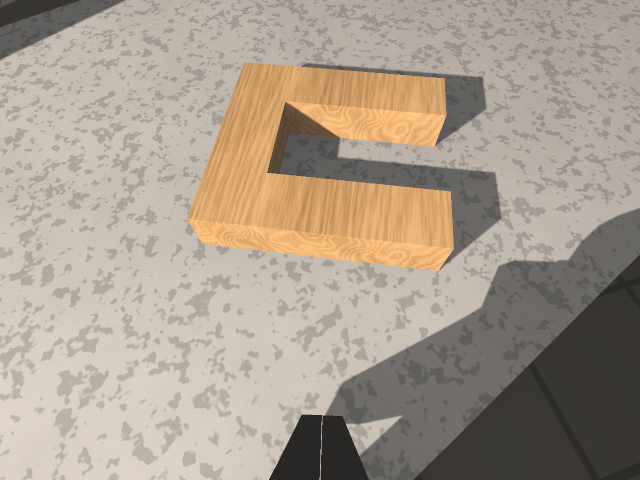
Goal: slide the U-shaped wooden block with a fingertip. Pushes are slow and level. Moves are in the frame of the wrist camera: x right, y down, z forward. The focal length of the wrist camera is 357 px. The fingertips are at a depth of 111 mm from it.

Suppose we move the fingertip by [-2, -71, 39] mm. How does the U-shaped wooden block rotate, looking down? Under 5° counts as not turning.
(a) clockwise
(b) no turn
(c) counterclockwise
b

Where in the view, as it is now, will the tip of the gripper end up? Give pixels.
[316, 208]

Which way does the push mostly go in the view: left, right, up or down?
up

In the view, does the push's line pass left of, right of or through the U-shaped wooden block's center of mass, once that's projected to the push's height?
Through it

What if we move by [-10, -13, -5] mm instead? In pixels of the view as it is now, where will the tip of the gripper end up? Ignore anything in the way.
[288, 390]
